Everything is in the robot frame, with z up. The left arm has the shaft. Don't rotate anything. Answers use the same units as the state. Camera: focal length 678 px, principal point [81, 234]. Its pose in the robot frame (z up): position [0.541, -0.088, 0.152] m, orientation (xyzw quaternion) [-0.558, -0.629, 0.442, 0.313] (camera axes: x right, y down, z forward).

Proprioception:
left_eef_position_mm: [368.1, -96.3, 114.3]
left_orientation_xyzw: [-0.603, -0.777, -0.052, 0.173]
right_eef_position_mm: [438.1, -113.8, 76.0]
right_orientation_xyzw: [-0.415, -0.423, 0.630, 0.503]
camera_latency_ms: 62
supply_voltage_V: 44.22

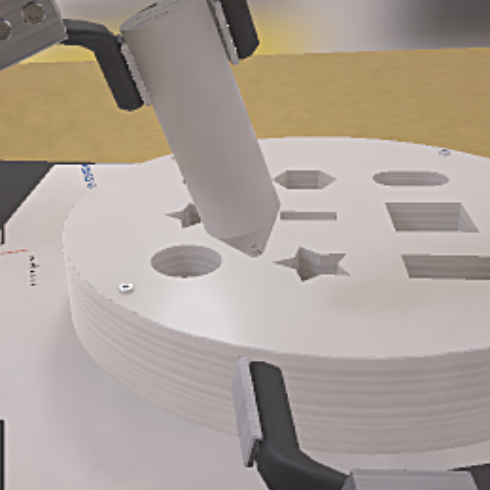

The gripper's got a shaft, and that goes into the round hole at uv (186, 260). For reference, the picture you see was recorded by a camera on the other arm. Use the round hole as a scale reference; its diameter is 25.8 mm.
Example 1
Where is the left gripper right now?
[368.1, -96.3, 114.3]
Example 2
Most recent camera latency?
62 ms
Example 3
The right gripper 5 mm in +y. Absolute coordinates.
[438.1, -108.8, 76.0]
